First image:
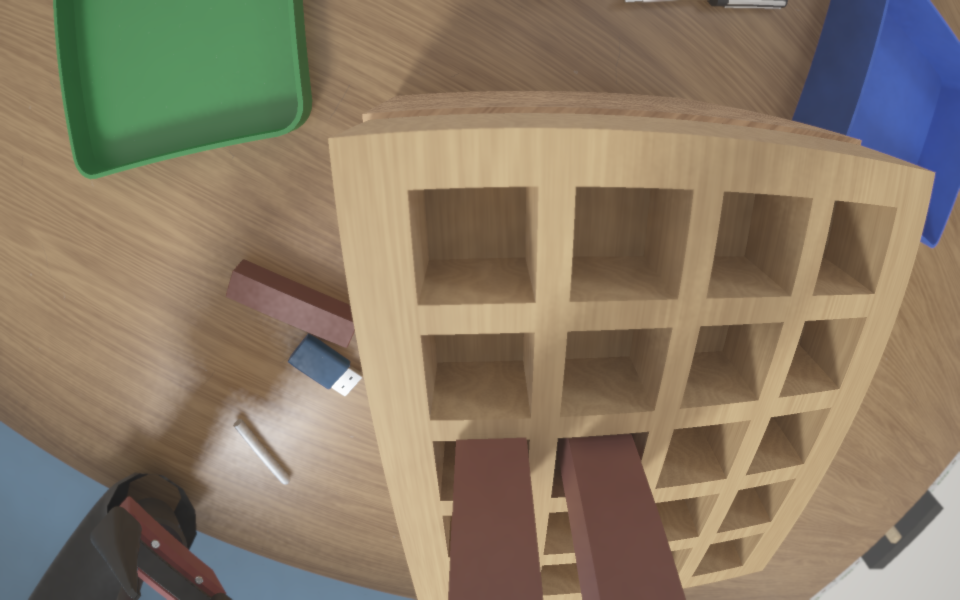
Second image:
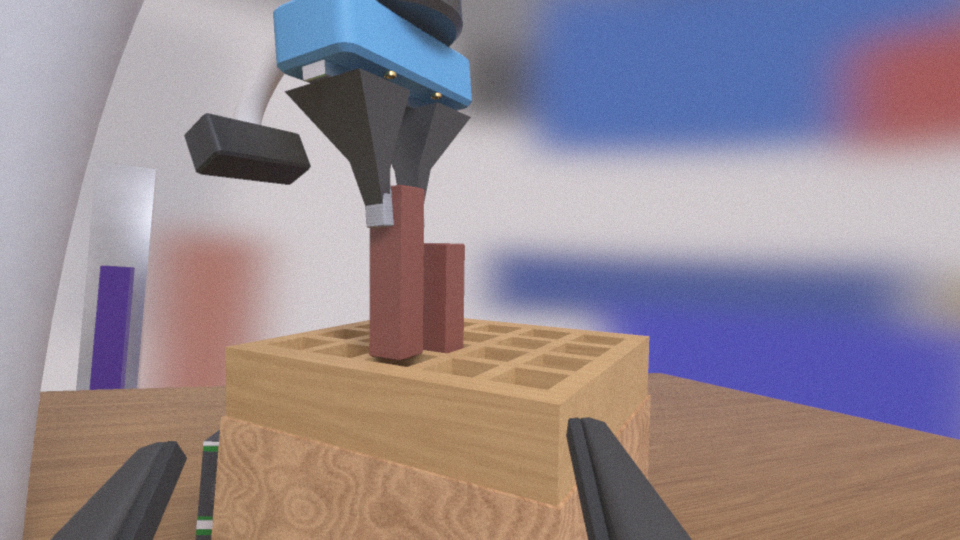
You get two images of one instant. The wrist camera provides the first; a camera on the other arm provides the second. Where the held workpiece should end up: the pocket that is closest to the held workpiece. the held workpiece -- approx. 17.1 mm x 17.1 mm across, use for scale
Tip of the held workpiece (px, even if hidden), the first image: (491, 460)
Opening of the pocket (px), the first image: (482, 472)
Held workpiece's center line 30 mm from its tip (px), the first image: (494, 559)
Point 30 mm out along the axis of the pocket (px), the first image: (482, 570)
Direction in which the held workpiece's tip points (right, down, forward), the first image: [0.00, -0.46, 0.89]
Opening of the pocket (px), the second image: (401, 358)
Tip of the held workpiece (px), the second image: (396, 355)
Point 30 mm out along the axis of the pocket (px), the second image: (402, 290)
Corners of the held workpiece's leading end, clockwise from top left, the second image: (371, 356), (393, 350), (420, 354), (399, 360)
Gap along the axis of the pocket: 0.2 mm
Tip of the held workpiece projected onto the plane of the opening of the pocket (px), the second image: (396, 355)
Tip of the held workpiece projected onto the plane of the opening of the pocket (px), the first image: (491, 459)
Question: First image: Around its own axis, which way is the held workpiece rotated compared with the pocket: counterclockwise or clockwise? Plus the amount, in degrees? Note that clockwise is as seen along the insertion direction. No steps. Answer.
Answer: Counterclockwise, 1°
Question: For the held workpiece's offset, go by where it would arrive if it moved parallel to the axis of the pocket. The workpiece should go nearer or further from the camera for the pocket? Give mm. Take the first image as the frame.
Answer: Further, 4.9 mm.
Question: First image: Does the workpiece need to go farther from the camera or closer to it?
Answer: Farther from the camera, by 4.9 mm.
